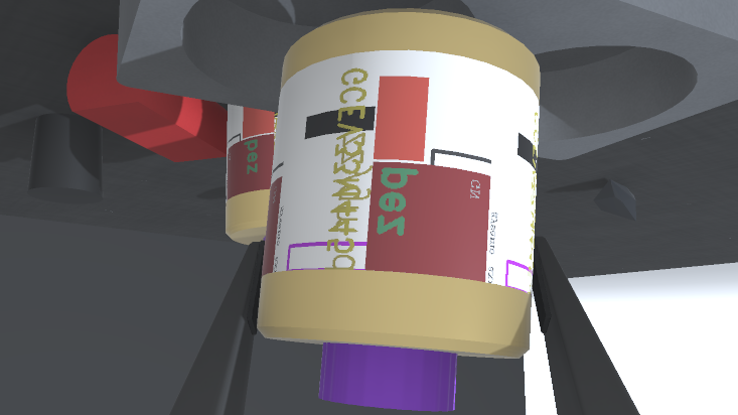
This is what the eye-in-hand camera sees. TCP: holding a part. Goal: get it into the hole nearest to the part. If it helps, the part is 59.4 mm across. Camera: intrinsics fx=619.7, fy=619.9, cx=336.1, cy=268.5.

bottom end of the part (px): [408, 73]
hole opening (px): [330, 51]
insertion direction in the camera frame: [0.00, -0.99, 0.12]
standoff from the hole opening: 4.5 mm
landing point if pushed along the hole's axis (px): [408, 55]
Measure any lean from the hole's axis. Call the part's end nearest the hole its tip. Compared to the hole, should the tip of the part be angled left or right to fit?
Left.
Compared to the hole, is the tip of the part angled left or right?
Right.
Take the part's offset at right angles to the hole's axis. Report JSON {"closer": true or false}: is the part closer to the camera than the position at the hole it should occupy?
{"closer": false}
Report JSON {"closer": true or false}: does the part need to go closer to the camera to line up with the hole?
{"closer": true}
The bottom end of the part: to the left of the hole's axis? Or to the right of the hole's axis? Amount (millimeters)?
18.4 mm right
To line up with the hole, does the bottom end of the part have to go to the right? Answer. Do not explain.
no
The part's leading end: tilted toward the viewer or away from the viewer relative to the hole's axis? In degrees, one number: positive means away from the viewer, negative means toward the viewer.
1
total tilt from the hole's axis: 5°
